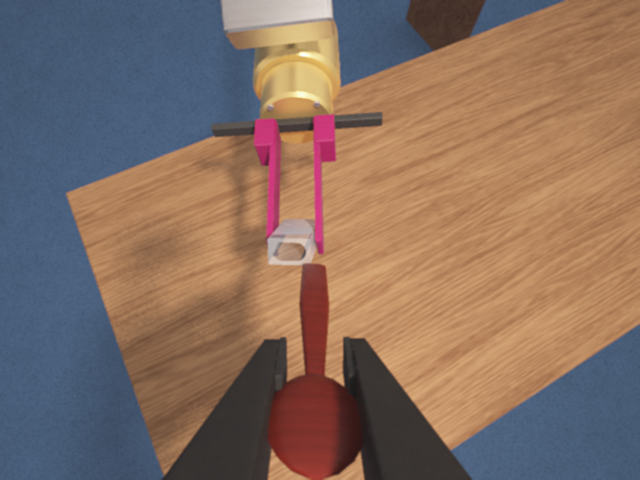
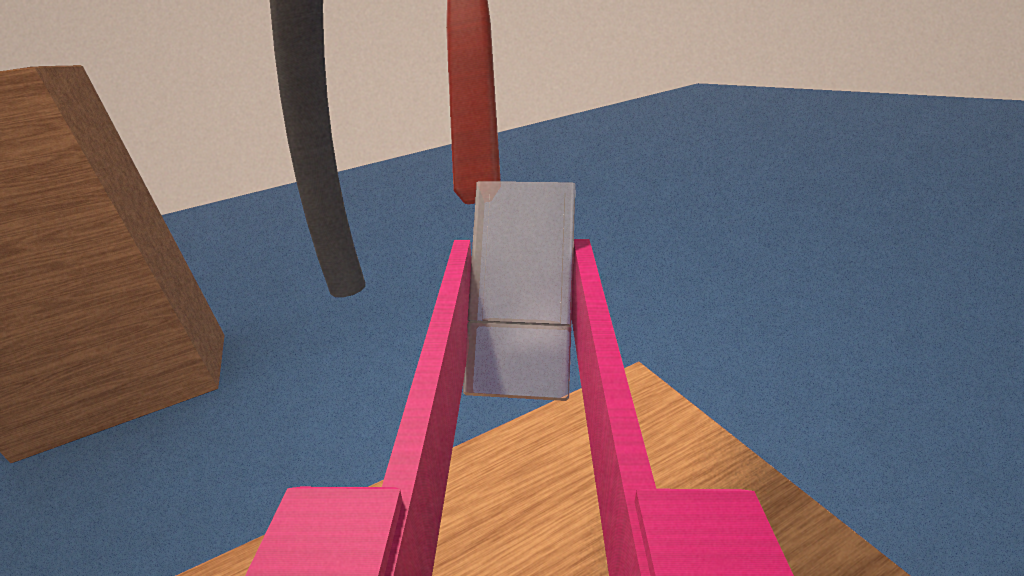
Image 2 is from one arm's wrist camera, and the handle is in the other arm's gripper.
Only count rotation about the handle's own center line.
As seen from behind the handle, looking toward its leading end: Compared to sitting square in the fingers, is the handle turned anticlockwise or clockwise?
clockwise
